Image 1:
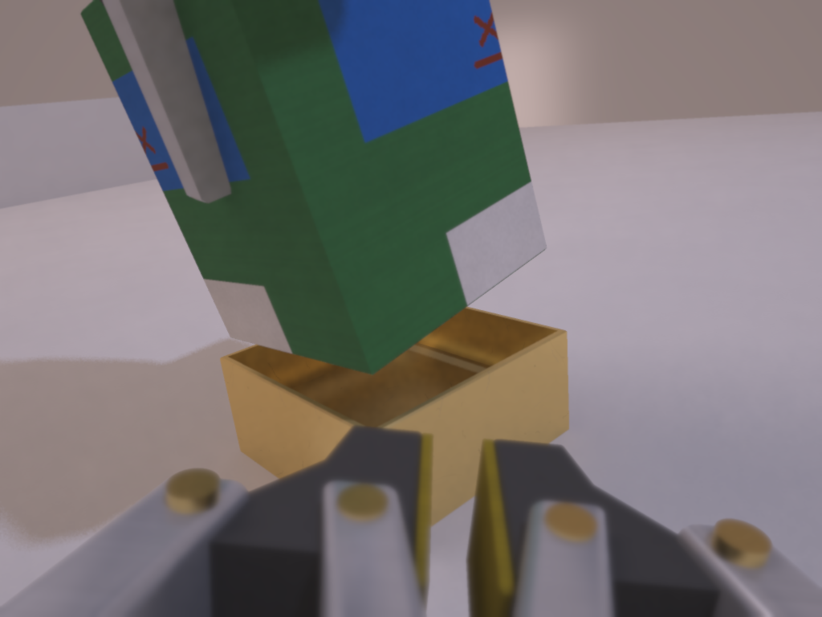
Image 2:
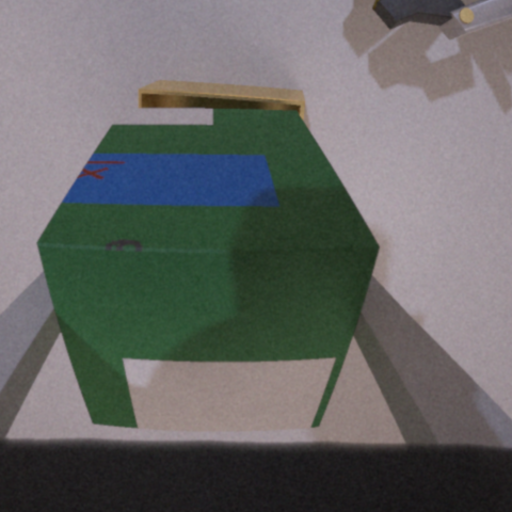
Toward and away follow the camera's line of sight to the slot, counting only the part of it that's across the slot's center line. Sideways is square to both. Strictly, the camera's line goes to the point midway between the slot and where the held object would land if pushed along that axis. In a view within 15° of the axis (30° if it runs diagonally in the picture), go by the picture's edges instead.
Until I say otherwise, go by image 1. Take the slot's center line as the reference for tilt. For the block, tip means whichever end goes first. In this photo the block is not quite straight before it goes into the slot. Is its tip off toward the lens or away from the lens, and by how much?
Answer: Away from the lens, 2°

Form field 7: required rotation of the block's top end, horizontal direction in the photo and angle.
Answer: Right, 11°

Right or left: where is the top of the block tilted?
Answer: left
